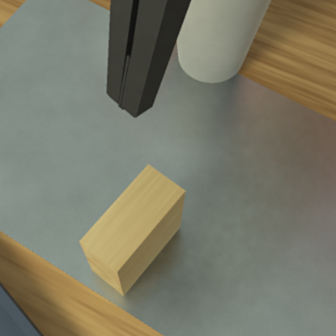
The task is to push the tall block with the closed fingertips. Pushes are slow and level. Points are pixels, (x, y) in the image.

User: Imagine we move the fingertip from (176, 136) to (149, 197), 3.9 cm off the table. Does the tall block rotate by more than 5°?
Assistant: No

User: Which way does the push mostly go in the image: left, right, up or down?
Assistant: down
